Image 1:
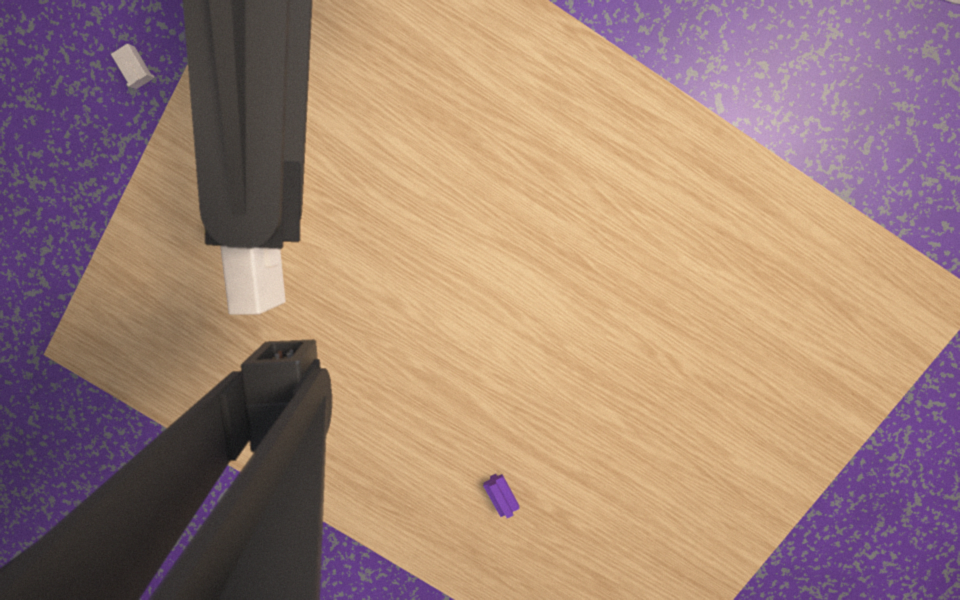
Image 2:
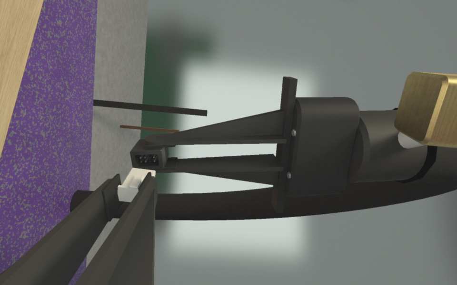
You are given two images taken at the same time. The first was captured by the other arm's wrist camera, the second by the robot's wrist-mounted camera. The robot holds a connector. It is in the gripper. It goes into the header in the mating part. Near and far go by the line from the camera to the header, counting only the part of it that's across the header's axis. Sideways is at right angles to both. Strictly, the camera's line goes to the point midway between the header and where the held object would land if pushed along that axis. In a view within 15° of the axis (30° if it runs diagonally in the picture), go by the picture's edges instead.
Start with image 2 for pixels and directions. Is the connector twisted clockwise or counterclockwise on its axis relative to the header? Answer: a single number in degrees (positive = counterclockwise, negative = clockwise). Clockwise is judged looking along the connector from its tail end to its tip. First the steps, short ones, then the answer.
Across its tip, its midline runs from [131, 173] to [155, 176]
Matched to the header, that would run from [131, 175] to [155, 174]
So it's rolled about 12° clockwise
Answer: -12
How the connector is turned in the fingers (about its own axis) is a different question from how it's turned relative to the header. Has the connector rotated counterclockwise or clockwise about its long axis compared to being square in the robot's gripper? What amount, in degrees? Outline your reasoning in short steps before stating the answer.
Across its tip, its midline runs from [131, 173] to [155, 176]
Square in the fingers, that would run from [131, 175] to [155, 174]
So it's rolled about 12° clockwise
Answer: 12° clockwise
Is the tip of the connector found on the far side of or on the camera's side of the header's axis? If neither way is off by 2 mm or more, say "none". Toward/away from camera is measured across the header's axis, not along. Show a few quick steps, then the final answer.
Image 2: tip at [143, 174], header at [147, 160]
Image 1: tip at [258, 308], header at [280, 350]
Let g be the gap along the axis, d the offset away from image 2's camera, and s the offset to the right in image 2
s ≈ 2.3 mm
In image 2 it looks 9.1 mm out along the axis: 0.47 g + 0.88 d - 0.01 s = 9.1
In image 1 it looks 11.7 mm out along the axis: 0.96 g + 0.2 d - 0.18 s = 11.7
Solving: g = 11.8 mm, d = 4.1 mm
Answer: far side
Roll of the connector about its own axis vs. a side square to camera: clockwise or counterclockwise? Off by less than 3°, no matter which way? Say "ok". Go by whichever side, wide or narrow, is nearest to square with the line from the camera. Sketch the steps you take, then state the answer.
Across its tip, its midline runs from [131, 173] to [155, 176]
Square to the camera, that would run from [132, 169] to [154, 179]
So it's rolled about 20° counterclockwise
Answer: counterclockwise
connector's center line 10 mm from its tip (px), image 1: [254, 270]
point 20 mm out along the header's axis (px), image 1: [273, 276]
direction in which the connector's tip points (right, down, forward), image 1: [0.03, 0.98, 0.20]
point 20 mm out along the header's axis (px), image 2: [139, 174]
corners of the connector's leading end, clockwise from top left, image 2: [131, 167], [155, 170], [154, 181], [131, 179]
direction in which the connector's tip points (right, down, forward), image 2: [-0.06, -0.36, 0.93]
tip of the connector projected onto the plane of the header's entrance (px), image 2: [147, 166]
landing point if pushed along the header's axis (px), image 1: [263, 351]
